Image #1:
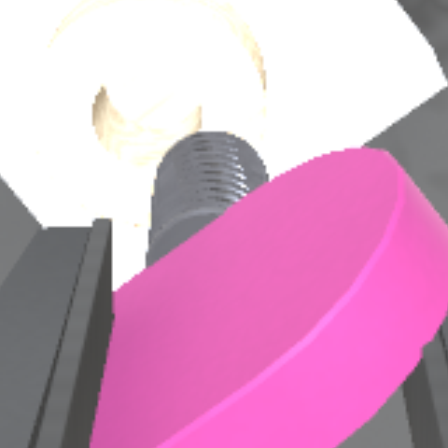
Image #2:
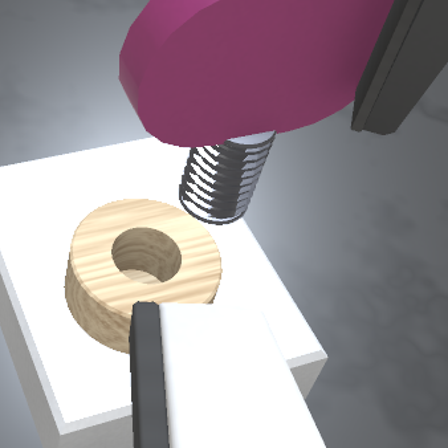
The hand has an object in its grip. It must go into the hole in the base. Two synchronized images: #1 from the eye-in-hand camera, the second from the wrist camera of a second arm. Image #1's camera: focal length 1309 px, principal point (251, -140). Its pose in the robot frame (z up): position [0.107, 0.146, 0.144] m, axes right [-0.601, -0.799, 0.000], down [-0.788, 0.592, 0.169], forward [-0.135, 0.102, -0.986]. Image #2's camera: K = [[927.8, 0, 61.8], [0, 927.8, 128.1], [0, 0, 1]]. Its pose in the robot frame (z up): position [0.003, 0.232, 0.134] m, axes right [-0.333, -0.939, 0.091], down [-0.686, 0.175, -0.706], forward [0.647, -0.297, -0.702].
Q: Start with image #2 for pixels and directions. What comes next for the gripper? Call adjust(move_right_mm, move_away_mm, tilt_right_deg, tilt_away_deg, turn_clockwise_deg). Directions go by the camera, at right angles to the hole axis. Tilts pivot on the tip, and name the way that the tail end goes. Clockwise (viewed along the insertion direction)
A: adjust(-6.8, -0.1, -1, 0, 0)
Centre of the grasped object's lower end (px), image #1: (211, 182)
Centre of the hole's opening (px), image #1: (147, 116)
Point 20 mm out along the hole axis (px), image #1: (127, 205)
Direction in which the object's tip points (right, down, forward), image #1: [-0.02, -0.17, 0.99]
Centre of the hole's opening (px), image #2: (146, 254)
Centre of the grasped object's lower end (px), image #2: (211, 198)
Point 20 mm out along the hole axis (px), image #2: (169, 164)
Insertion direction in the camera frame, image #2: [-0.09, 0.71, 0.70]
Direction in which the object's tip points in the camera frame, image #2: [-0.11, 0.70, 0.71]
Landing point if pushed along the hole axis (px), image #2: (190, 267)
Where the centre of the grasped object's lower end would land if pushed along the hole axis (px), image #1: (216, 115)
